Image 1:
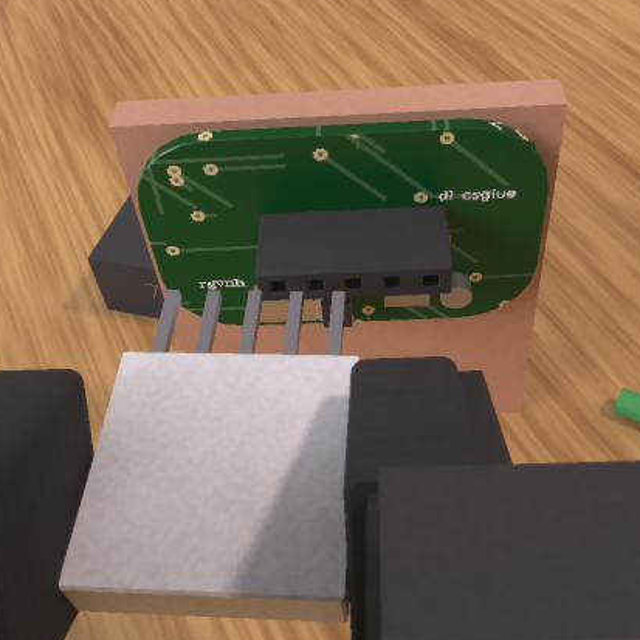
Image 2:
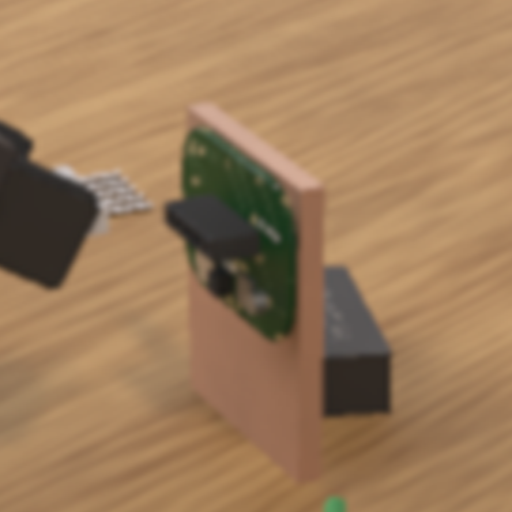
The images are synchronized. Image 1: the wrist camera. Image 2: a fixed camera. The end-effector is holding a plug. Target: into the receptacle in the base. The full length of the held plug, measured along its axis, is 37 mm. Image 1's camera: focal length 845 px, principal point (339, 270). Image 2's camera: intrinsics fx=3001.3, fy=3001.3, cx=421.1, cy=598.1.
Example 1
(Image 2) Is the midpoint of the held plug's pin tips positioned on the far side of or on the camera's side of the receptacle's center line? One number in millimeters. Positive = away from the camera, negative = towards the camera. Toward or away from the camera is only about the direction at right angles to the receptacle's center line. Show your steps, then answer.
Image 2: tip at (135, 190), receptacle at (186, 232)
Image 1: tip at (256, 294), receptacle at (354, 285)
Let g be the gap along the axis, d the offset away from image 2's camera, and s the offset downward in image 2
s ≈ -10.6 mm
In image 2 it looks 9.7 mm out along the axis: 0.93 g + 0.37 d = 9.7
In image 1 it looks -11.9 mm across the axis (right is positive): -0.91 d + 0.42 s = -11.9
Solving: g = 7.2 mm, d = 8.2 mm
Answer: 8.2

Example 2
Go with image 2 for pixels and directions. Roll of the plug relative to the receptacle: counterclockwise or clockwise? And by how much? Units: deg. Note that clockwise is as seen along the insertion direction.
0°

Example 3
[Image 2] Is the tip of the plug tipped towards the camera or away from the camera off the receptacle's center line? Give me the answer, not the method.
towards

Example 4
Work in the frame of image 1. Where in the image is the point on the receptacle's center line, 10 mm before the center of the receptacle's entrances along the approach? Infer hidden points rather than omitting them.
(354, 344)

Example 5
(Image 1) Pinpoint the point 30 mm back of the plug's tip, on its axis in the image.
(217, 529)

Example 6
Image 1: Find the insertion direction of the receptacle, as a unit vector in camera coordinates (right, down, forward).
[0.01, -0.72, 0.69]

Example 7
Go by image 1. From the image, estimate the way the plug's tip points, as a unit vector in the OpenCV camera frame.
[0.06, -0.75, 0.65]

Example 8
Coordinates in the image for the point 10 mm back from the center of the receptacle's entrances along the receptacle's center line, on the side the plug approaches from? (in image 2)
(144, 239)

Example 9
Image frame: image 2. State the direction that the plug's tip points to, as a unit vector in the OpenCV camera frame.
[0.91, -0.21, 0.35]

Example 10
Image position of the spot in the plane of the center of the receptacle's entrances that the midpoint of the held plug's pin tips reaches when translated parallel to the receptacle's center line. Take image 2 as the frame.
(165, 186)

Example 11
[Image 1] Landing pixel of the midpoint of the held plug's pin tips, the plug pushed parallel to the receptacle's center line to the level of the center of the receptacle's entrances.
(260, 252)

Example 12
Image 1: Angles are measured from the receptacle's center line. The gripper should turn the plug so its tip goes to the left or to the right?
So the tip goes to the left.

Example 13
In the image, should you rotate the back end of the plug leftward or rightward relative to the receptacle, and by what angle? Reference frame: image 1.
Rightward, 3°
